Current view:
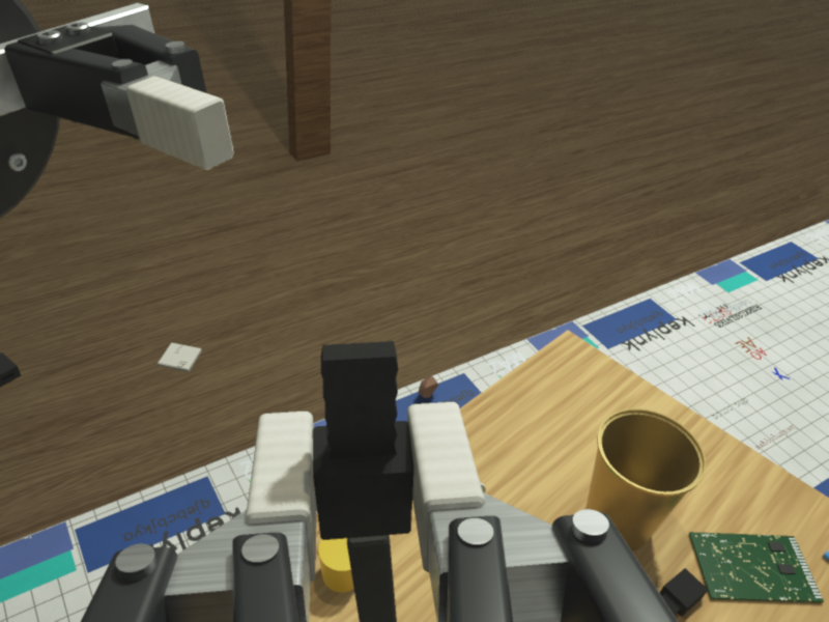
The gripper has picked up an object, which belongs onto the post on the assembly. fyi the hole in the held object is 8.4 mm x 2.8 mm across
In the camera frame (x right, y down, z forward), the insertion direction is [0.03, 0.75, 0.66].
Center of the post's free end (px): (367, 538)
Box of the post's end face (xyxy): [349, 533, 386, 542]
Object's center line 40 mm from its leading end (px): (358, 354)
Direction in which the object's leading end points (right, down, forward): [-0.02, 0.73, 0.69]
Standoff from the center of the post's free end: 10.9 mm
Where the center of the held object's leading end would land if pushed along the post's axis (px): (368, 545)
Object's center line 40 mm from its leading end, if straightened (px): (344, 348)

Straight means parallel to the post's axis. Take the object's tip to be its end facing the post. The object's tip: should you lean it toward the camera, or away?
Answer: toward

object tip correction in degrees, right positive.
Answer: 2.7

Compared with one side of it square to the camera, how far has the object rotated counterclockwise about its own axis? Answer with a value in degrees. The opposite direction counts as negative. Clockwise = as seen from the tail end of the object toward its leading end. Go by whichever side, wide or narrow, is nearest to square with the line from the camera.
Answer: +1.3

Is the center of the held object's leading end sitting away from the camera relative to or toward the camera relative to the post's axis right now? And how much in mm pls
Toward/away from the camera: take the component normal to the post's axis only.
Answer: Toward, 1.5 mm
